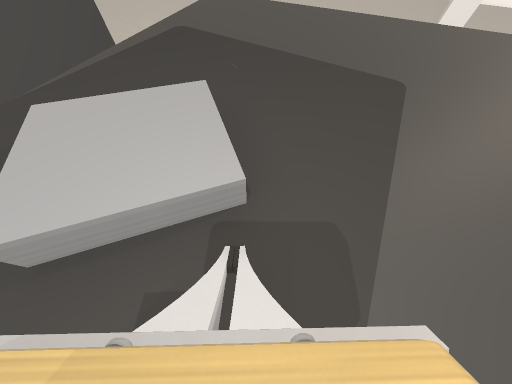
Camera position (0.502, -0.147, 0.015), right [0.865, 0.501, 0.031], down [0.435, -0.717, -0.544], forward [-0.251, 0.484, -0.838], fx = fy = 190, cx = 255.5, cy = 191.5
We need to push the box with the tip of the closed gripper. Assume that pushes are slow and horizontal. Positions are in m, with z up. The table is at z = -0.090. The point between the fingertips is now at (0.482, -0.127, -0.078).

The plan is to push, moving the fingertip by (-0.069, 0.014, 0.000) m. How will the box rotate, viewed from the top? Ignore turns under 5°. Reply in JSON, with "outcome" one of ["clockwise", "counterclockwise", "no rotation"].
{"outcome": "no rotation"}
